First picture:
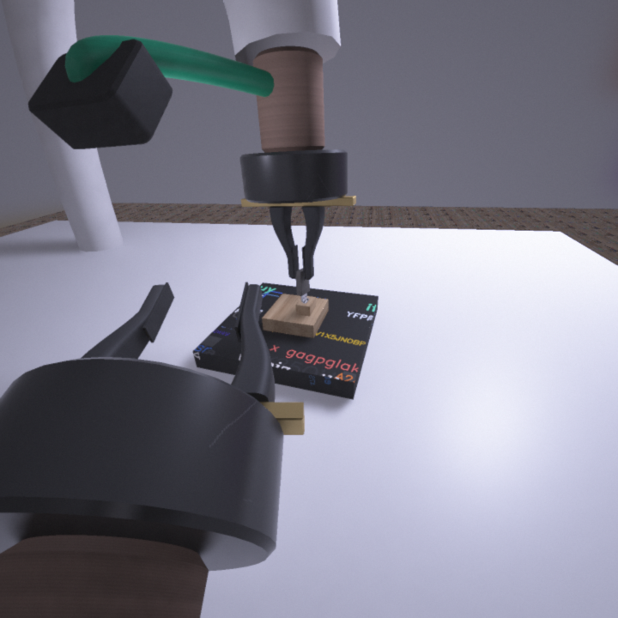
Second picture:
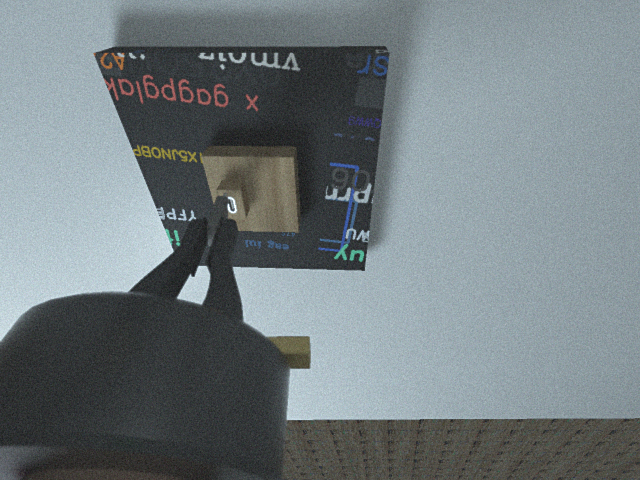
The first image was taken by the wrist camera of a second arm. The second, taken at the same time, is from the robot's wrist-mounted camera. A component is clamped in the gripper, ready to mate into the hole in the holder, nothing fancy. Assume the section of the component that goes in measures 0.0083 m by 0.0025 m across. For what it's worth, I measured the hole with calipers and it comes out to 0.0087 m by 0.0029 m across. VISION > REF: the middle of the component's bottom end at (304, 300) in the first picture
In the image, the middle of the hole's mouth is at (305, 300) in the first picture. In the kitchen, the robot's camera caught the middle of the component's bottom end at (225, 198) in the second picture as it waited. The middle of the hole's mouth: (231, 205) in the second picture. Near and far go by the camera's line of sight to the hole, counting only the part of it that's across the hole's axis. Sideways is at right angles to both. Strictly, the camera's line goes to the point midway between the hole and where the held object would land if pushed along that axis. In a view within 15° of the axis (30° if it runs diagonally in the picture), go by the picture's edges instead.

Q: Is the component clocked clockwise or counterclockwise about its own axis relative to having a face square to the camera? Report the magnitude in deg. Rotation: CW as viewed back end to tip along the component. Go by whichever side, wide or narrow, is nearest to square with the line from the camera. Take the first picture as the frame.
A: Unclear from this view: probably between 77 degrees clockwise and 26 degrees clockwise. A closer look or another angle would help.
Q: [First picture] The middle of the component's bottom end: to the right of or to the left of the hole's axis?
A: left
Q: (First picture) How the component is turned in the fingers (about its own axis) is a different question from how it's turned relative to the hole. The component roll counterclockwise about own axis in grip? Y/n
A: no
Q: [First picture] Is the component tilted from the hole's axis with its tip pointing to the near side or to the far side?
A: near side
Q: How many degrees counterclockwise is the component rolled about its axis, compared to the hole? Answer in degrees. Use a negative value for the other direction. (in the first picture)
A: -12
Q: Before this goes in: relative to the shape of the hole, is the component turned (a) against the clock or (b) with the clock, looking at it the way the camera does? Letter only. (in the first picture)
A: b
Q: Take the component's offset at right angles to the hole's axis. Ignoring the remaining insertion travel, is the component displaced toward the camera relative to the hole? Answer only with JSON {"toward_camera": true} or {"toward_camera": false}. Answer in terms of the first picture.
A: {"toward_camera": true}
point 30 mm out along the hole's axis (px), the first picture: (304, 270)
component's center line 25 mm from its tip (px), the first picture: (302, 273)
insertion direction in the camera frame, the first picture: [0.02, 0.87, 0.49]
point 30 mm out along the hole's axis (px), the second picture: (214, 240)
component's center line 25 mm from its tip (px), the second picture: (214, 231)
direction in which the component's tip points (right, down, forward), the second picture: [0.00, -0.70, 0.71]
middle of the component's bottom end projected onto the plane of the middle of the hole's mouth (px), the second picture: (228, 194)
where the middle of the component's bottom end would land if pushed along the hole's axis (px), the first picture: (304, 304)
